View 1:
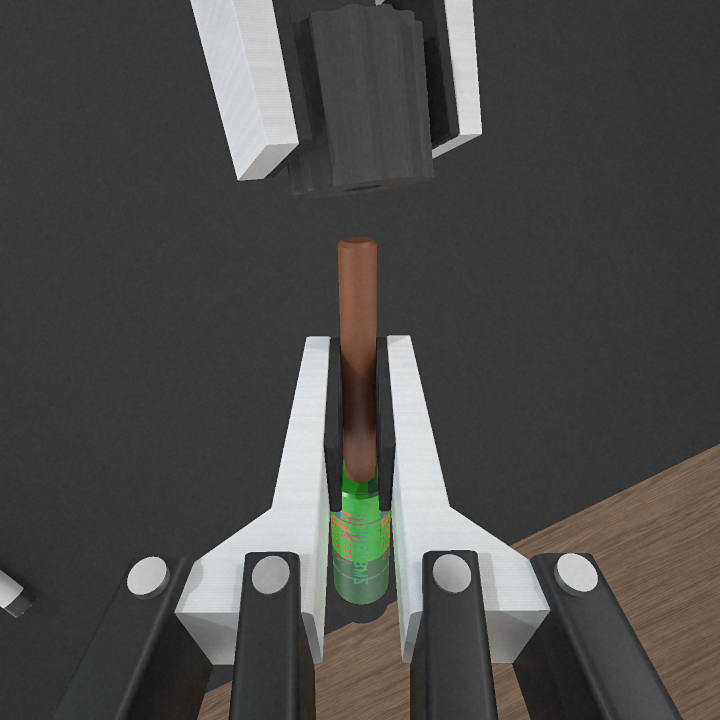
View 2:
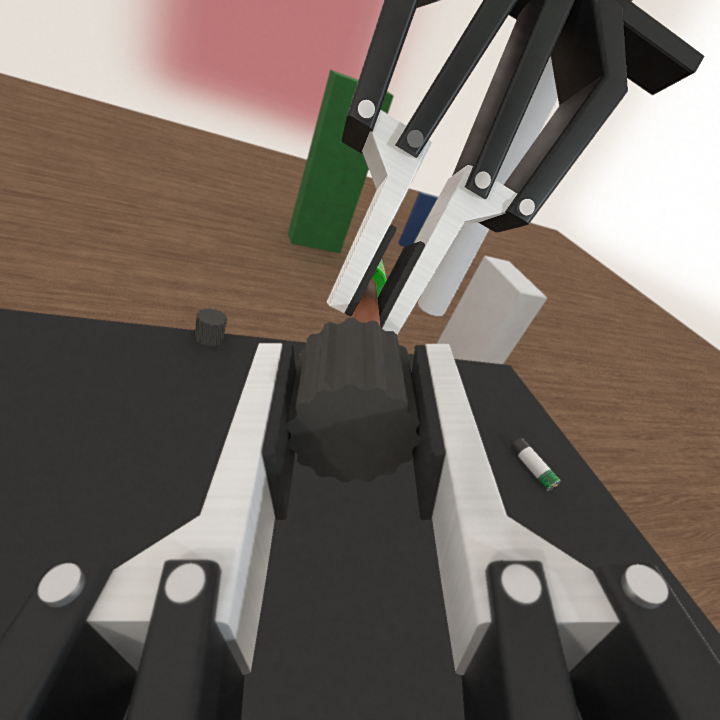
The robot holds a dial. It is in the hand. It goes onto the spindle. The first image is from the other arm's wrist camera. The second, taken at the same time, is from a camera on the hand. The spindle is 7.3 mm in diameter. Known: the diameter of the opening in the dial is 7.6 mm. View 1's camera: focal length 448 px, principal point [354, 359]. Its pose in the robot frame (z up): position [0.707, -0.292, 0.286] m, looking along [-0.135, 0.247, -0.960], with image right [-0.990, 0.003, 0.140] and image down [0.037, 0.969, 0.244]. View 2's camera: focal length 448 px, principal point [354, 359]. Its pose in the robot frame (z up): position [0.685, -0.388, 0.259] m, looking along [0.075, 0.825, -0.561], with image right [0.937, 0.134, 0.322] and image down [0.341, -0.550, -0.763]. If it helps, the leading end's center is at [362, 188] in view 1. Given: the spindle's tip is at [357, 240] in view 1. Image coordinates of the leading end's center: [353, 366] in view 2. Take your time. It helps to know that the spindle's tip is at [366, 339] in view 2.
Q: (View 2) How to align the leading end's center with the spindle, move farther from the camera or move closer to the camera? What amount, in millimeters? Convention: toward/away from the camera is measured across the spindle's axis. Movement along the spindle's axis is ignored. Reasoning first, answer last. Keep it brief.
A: View 2: leading end at [353, 366], spindle at [366, 339]
View 1: leading end at [362, 188], spindle at [357, 240]
Let g be the gap along the axis, d the offset away from view 2's camera, and s the offset to the right in view 2
s ≈ -3.0 mm
In view 2 it looks 6.2 mm out along the axis: 0.35 g + 0.94 d + 0.04 s = 6.2
In view 1 it looks 9.2 mm out along the axis: 0.98 g + 0.18 d - 0.09 s = 9.2
Solving: g = 8.5 mm, d = 3.6 mm
=> closer, 3.6 mm
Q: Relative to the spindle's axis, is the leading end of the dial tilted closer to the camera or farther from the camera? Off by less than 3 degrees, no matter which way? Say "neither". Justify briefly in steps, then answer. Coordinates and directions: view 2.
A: If it were straight, the dial would be seen about 24° from end-on
It's seen about 36° from end-on
Its tail end leans 36 - 24 = 12° farther from the camera, so its leading end points closer to the camera
=> closer
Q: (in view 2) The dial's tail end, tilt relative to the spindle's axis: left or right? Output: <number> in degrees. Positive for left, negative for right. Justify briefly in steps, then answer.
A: Leading end at [353, 366]
20 mm back along its center line: [353, 425]
If it were straight, that would be at [351, 407]
The difference has a component of 2.6 px right
At about 5.09 px/mm, that's 2.6 / 5.09 = 0.5 mm
Its tail end leans asin(0.5 / 20) = 1° that way, so its leading end points left
=> -1
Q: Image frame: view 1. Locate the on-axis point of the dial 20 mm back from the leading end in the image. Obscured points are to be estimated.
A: [347, 65]
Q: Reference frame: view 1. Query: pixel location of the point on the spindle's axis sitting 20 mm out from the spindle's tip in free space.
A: [355, 116]
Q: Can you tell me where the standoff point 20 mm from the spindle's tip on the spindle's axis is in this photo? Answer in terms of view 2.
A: [367, 373]
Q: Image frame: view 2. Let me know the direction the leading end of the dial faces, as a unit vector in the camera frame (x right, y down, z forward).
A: [0.00, -0.57, 0.82]
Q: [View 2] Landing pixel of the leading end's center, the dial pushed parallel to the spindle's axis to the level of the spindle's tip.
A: [354, 352]
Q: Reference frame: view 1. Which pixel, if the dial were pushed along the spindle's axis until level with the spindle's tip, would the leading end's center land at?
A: [362, 235]
